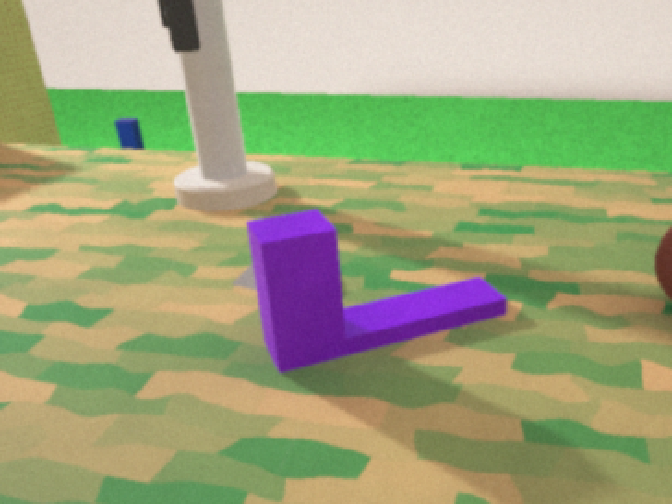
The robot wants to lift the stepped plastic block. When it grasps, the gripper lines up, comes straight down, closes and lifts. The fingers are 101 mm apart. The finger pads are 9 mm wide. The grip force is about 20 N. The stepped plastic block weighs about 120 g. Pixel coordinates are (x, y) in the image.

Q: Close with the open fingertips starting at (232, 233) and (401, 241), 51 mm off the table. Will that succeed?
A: No
